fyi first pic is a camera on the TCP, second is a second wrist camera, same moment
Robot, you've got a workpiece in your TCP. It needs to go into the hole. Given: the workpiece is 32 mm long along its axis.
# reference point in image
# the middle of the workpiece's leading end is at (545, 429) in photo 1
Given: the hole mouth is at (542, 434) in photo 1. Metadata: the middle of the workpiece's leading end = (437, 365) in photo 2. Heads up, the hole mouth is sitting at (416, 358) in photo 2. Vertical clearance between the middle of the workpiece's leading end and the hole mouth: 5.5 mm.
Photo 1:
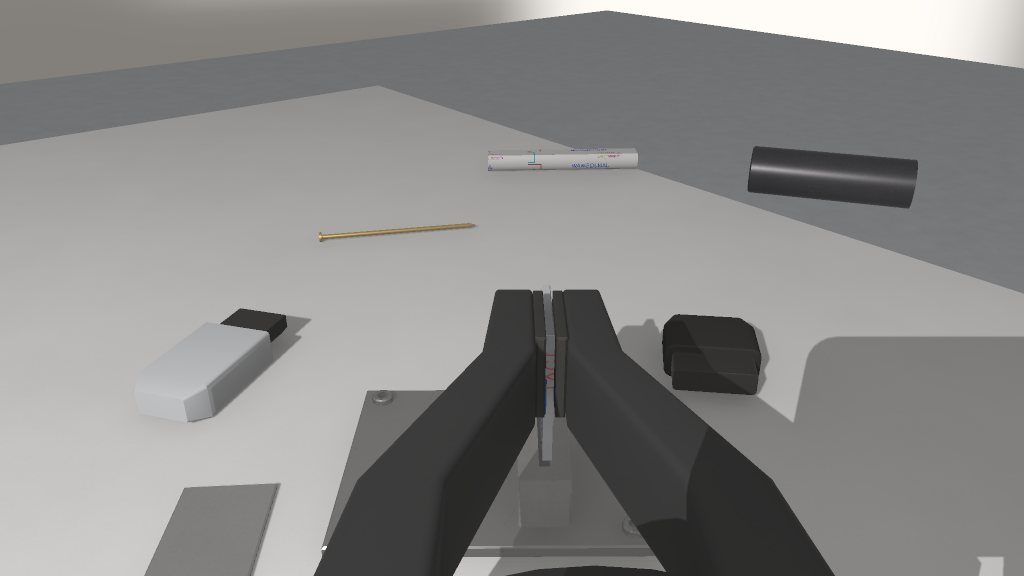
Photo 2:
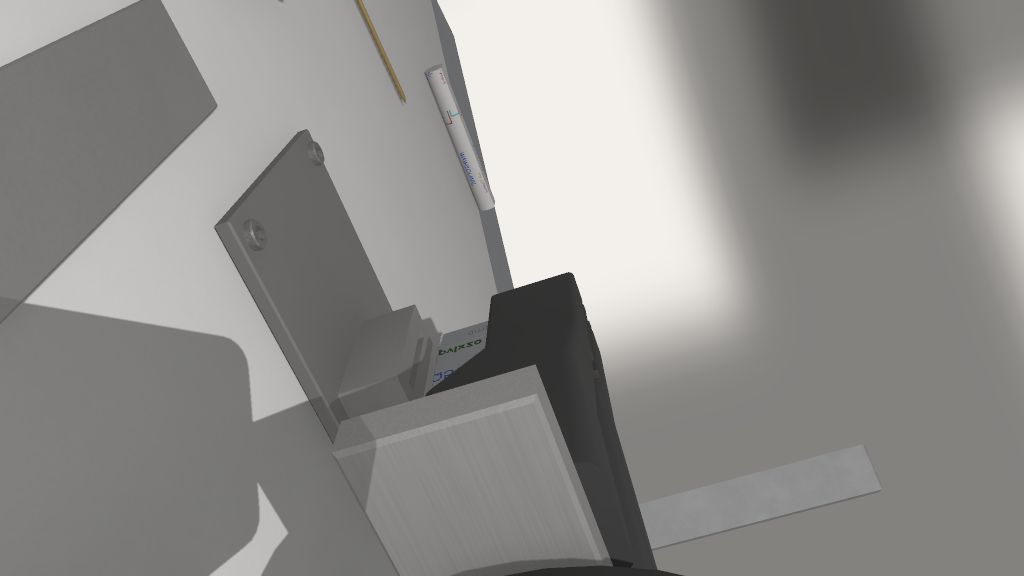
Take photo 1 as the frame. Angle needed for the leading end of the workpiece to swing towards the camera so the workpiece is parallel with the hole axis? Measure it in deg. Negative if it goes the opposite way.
0.0
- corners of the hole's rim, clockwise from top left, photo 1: (536, 406), (545, 406), (549, 466), (539, 466)
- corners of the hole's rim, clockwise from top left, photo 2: (420, 328), (423, 337), (413, 392), (408, 383)
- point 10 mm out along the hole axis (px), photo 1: (543, 400)
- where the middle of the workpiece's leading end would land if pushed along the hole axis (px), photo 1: (544, 448)
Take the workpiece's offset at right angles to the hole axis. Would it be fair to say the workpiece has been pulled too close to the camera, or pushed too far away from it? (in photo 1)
pulled
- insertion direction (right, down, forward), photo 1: [0.01, 0.90, 0.44]
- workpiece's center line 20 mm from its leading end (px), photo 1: (546, 355)
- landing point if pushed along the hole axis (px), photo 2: (414, 372)
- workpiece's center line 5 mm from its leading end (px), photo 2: (458, 359)
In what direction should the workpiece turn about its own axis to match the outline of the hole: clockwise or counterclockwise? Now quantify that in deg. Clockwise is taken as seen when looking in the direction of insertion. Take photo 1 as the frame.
0.0°
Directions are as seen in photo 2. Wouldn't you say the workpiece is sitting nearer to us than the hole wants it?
Yes
